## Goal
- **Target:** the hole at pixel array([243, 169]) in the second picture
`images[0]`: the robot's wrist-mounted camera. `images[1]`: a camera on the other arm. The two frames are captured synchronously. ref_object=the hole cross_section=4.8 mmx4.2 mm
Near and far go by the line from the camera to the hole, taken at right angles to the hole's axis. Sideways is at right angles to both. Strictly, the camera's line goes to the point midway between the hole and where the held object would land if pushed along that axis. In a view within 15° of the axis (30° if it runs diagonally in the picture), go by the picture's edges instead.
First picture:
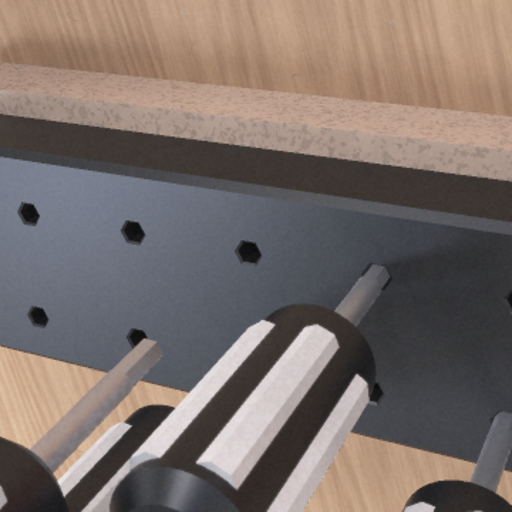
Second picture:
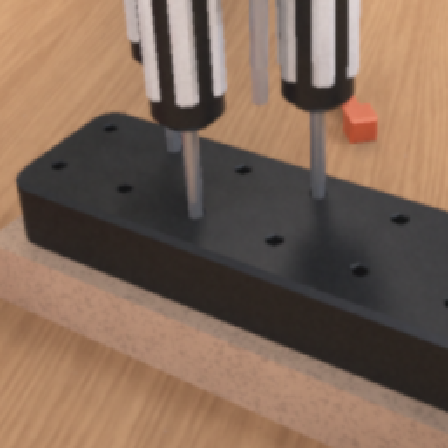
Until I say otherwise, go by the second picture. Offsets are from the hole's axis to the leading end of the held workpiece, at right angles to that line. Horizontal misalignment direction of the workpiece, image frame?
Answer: right
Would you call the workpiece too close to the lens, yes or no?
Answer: Yes
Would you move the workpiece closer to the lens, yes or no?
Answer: No
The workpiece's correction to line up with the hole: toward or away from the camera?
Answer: Away
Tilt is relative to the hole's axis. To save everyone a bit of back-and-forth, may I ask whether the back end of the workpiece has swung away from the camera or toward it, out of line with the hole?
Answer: Away
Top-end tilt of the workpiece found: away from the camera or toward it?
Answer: The top end is tilted 2° away from the camera.
